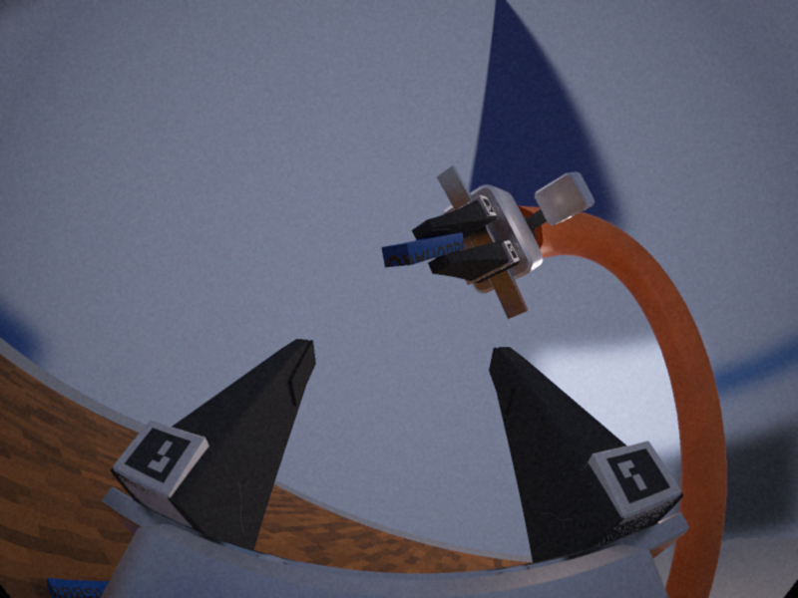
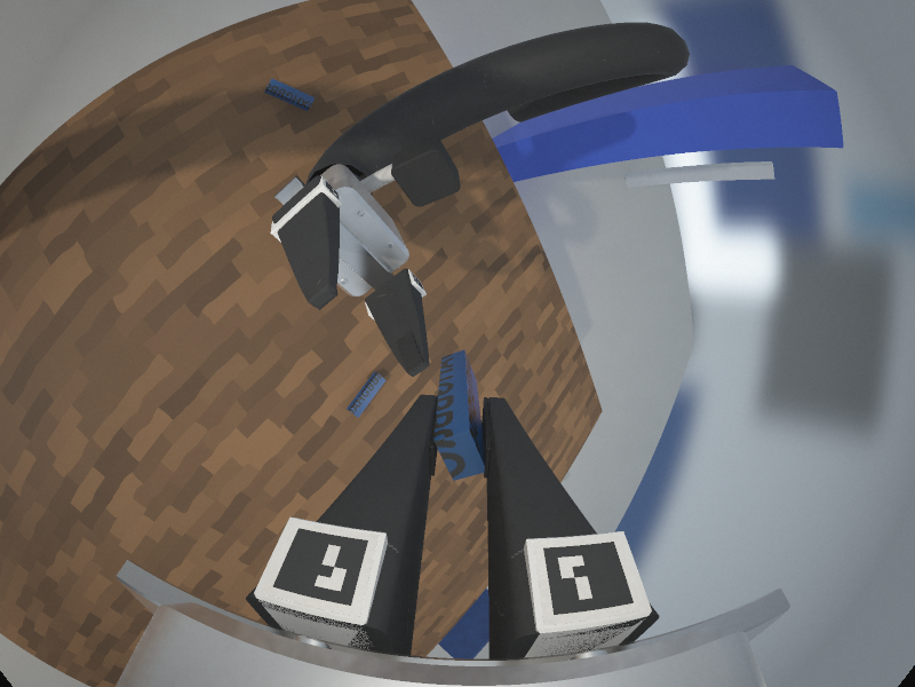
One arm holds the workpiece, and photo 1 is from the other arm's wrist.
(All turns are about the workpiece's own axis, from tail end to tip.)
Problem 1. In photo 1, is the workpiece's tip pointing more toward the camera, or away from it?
toward

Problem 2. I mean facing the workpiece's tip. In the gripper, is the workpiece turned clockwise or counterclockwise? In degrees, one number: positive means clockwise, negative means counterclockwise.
21
